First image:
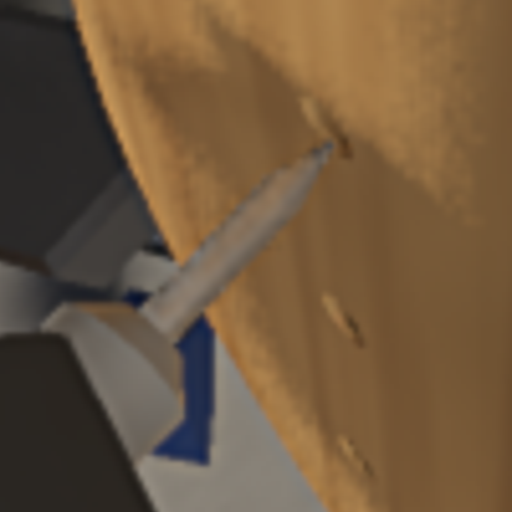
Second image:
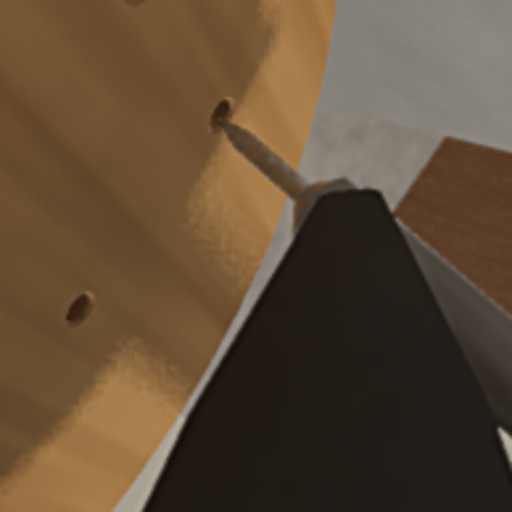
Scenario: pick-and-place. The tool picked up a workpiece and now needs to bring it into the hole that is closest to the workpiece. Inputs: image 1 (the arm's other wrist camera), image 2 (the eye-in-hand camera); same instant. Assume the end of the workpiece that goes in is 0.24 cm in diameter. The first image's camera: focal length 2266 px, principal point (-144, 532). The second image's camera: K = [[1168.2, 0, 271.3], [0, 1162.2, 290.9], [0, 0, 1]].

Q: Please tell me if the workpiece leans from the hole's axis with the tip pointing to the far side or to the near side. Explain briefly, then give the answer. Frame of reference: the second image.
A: If it were straight, the workpiece would be seen about 62° from end-on
It's seen about 60° from end-on
Its back end leans 62 - 60 = 2° to the near side, so its tip points to the far side
So: far side

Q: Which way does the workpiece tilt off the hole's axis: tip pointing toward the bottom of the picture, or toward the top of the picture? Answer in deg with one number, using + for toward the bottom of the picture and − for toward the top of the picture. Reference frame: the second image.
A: -10

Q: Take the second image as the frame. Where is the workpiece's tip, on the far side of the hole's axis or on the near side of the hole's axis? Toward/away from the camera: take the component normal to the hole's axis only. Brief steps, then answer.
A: The second image: tip at (218, 119), hole at (222, 115)
The first image: tip at (331, 141), hole at (325, 126)
Let g be the gap along the axis, d the offset away from the second image's camera, and s the offset downward in the second image
s ≈ 0.5 mm
In the second image it looks -0.1 mm out along the axis: 0.88 g + 0.47 d = -0.1
In the first image it looks 0.2 mm out along the axis: 0.97 g - 0.2 d - 0.16 s = 0.2
Solving: g = 0.2 mm, d = -0.5 mm
So: near side
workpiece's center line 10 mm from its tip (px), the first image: (194, 286)
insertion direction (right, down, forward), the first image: [0.80, -0.60, 0.00]
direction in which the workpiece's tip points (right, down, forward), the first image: [0.69, -0.72, 0.08]
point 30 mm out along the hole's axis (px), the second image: (474, 258)
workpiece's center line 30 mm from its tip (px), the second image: (434, 309)
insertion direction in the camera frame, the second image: [-0.79, -0.50, 0.37]
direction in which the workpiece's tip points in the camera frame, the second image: [-0.67, -0.64, 0.38]
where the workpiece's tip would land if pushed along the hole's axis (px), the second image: (217, 118)
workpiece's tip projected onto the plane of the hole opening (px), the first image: (334, 139)
